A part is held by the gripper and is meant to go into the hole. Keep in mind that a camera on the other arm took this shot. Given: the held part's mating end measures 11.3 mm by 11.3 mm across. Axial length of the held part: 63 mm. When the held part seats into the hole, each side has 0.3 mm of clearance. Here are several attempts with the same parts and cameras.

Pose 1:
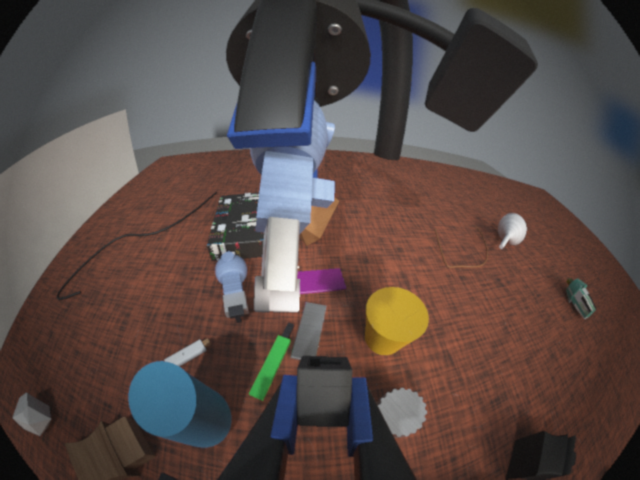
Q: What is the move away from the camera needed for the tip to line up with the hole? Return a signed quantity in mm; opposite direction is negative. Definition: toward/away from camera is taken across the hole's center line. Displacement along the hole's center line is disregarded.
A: 27.0
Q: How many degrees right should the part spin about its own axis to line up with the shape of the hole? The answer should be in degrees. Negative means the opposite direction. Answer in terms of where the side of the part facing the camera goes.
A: -18
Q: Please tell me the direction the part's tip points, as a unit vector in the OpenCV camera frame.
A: [-0.03, 0.98, -0.21]

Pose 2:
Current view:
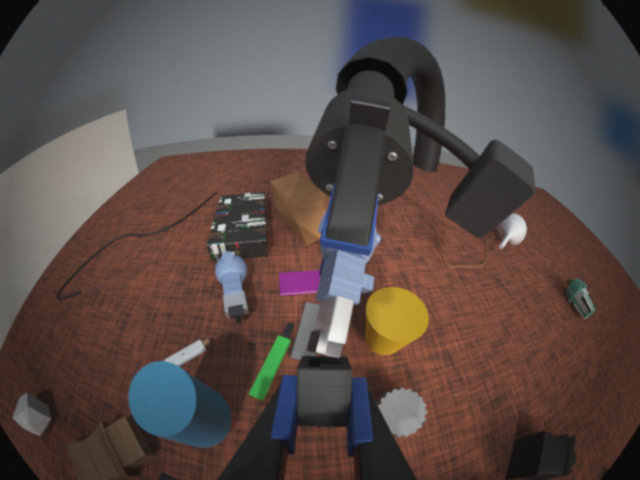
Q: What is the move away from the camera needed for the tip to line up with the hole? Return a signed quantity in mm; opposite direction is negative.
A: -1.5
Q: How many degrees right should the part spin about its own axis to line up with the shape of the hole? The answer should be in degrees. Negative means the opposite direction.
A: -21
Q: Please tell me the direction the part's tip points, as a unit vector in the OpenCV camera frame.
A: [-0.22, 0.86, -0.46]

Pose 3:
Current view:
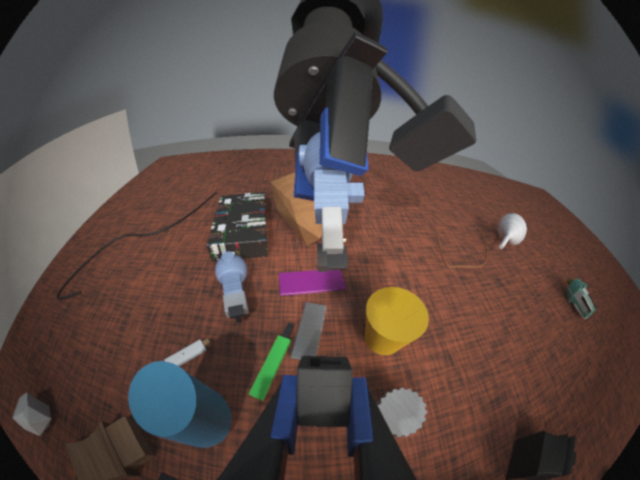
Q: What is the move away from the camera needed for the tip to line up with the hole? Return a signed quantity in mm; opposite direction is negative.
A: 0.0
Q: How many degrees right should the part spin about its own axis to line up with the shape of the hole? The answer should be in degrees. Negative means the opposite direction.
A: 0
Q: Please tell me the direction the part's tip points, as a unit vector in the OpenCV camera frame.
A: [0.01, 0.94, -0.34]

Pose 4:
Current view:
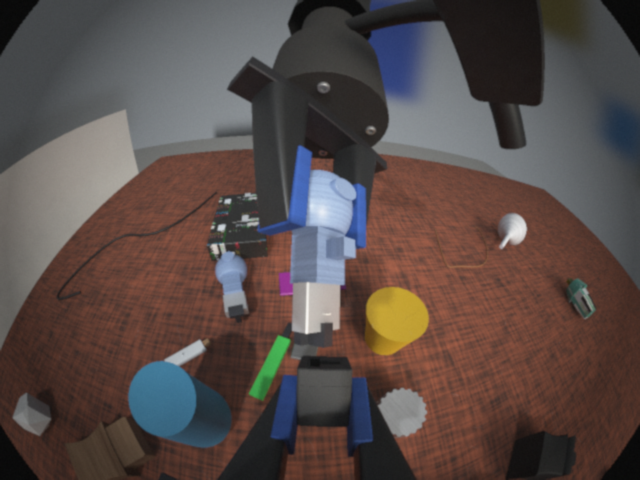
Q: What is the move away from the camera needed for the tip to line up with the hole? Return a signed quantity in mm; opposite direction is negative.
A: 4.6
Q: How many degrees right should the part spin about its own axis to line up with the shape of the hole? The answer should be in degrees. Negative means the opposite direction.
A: 42
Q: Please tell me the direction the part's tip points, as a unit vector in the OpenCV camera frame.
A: [-0.02, 0.97, -0.25]

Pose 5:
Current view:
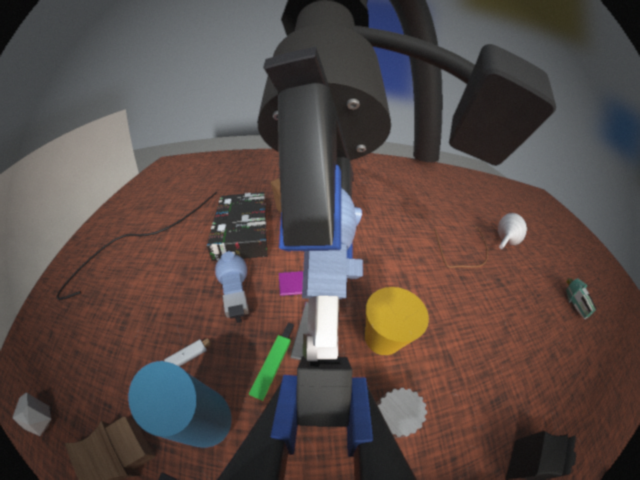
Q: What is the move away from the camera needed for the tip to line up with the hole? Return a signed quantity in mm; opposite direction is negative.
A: 5.1
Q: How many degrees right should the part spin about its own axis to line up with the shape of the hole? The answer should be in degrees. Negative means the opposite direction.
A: -13
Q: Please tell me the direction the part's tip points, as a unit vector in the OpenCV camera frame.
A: [-0.04, 0.95, -0.32]

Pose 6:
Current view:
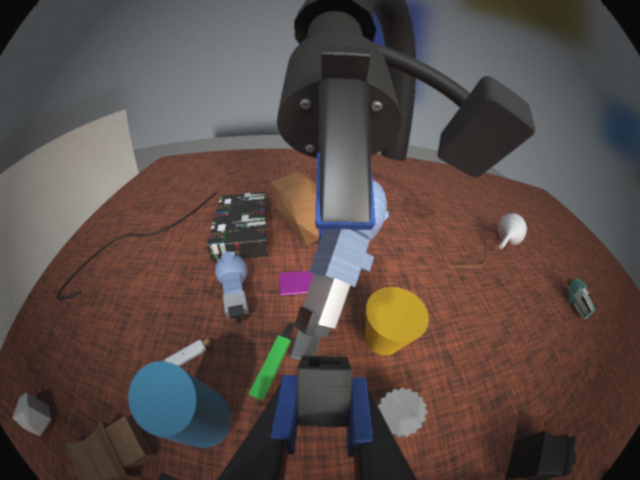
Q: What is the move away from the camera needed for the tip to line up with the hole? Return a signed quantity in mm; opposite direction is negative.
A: -0.9
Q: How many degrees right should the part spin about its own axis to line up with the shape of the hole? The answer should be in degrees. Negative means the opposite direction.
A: -29
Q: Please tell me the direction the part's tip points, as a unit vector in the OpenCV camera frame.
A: [-0.33, 0.92, -0.22]

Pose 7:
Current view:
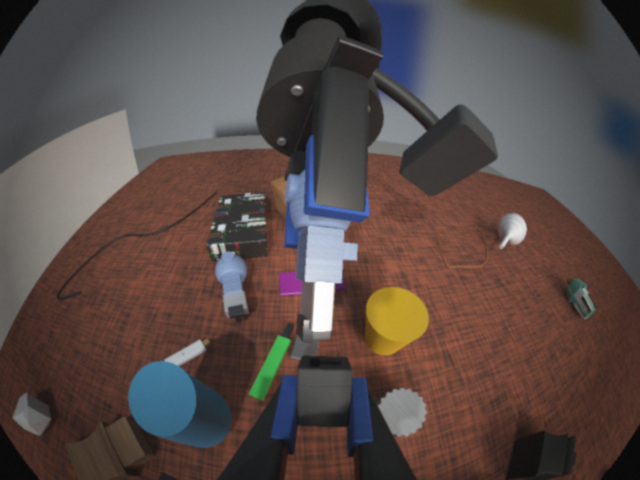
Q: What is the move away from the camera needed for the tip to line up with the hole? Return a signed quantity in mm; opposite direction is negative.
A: -0.3
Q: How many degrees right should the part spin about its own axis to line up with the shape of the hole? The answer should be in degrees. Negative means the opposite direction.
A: -20
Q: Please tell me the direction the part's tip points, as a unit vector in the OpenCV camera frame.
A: [-0.06, 0.99, -0.12]

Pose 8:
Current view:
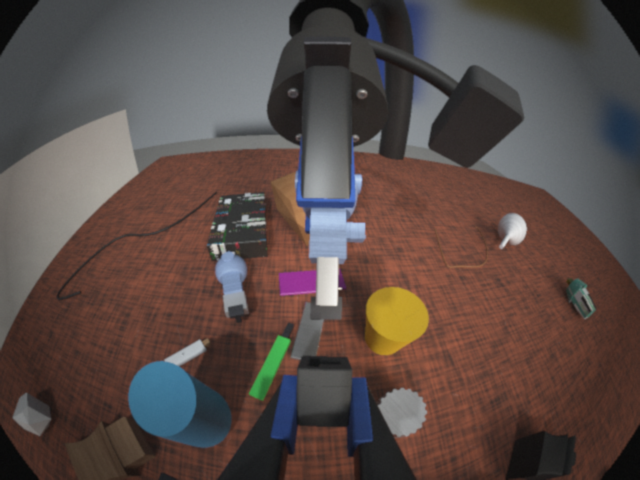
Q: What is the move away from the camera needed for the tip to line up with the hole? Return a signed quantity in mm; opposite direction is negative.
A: 0.0
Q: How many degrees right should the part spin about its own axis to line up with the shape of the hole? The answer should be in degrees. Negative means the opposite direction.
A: 0
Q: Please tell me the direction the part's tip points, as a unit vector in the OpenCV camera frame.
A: [-0.03, 0.97, -0.24]
